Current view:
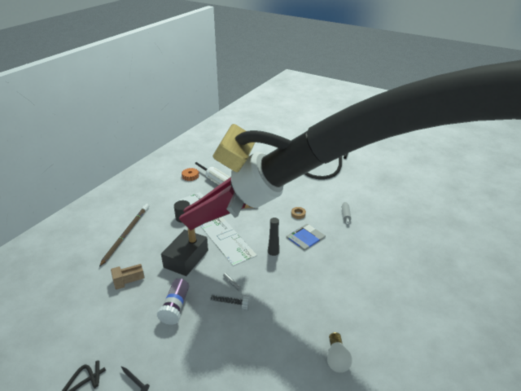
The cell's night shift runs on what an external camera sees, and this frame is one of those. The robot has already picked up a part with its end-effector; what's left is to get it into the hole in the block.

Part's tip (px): [192, 240]
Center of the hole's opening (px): [192, 240]
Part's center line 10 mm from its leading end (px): [191, 235]
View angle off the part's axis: 49°
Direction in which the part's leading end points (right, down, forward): [0.00, 0.81, 0.58]
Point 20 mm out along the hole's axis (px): [191, 229]
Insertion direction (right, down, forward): [-0.01, 0.81, 0.58]
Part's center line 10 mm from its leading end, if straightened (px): [192, 235]
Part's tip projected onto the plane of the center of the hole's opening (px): [192, 240]
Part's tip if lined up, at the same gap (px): [192, 240]
